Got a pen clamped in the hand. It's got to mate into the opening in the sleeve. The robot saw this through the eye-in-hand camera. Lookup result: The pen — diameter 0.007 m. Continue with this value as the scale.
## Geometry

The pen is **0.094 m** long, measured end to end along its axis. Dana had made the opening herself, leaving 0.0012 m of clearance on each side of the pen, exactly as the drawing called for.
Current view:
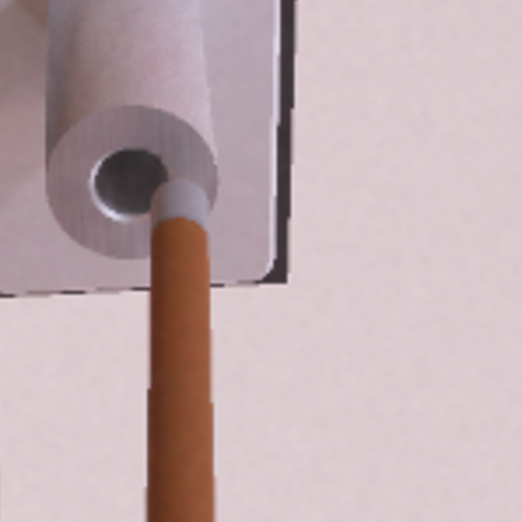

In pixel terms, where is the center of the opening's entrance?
(132, 185)
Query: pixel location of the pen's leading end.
(179, 200)
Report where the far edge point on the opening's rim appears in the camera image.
(134, 218)
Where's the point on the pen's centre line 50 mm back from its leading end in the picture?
(180, 464)
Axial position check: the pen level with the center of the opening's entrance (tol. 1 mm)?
No
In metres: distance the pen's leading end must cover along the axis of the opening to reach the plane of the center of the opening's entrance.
0.004 m
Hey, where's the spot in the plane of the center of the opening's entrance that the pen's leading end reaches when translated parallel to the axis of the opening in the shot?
(177, 180)
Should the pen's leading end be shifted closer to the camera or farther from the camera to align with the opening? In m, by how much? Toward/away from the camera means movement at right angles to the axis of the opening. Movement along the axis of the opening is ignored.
0.000 m
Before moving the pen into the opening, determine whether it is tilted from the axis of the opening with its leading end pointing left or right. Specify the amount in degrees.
Right, 3°
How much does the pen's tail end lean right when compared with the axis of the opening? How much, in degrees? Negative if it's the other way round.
-3
